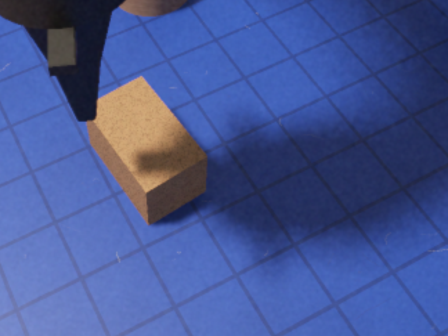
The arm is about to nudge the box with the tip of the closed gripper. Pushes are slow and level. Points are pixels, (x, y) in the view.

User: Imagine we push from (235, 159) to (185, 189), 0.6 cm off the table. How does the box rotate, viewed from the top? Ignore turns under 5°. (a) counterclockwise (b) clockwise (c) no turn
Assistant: b

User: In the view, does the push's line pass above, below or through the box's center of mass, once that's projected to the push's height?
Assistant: Below it

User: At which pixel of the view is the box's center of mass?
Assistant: (145, 149)

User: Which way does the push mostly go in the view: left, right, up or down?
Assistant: left
